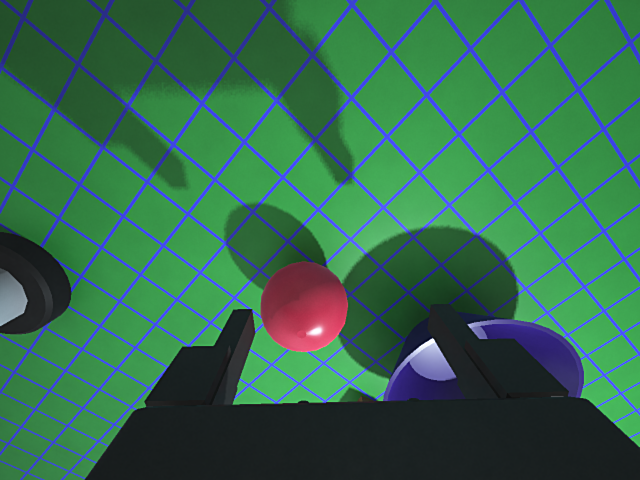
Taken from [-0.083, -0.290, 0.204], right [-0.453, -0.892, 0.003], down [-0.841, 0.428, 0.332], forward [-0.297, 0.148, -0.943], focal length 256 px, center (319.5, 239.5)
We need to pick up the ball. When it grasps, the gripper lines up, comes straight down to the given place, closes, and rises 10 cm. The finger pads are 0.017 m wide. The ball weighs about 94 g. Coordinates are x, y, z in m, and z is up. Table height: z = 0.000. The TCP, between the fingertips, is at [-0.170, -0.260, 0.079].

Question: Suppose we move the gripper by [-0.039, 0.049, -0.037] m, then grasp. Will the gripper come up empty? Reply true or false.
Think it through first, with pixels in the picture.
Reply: Open fingertips: [238, 351] and [365, 348]
Their height above the table: 0.043 m
Way in: clear.
The fingers overlap it by 0.011 m from their tips.
They only catch its edge, so the first finger pushes it aside.
Answer: true

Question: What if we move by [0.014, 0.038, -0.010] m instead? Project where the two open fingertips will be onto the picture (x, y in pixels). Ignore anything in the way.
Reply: [194, 316] and [355, 312]

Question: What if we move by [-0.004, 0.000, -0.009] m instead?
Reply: [261, 314] and [423, 310]

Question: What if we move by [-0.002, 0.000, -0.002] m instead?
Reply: [257, 320] and [427, 315]

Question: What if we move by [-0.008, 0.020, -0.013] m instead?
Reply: [240, 327] and [394, 324]

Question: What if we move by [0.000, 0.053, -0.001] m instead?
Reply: [181, 351] and [343, 347]

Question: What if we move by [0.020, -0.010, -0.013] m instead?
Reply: [255, 274] and [423, 269]

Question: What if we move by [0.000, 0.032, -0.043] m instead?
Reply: [232, 299] and [364, 296]

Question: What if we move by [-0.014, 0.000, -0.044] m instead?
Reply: [277, 296] and [410, 293]
